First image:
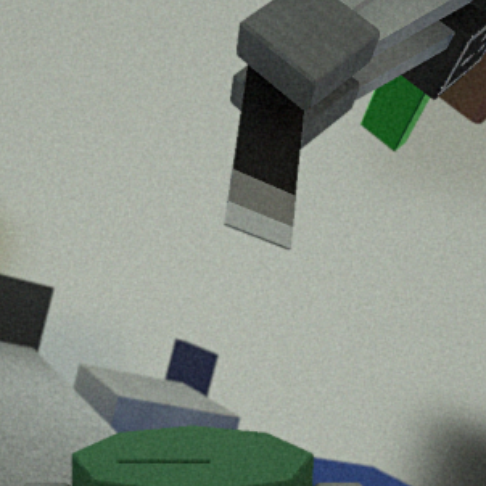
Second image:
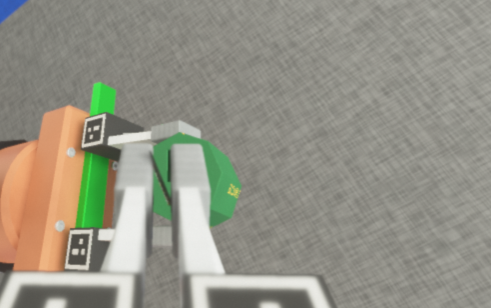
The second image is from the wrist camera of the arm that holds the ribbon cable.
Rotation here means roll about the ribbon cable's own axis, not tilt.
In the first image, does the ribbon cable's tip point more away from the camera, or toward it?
toward
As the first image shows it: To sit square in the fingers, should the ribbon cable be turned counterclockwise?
yes
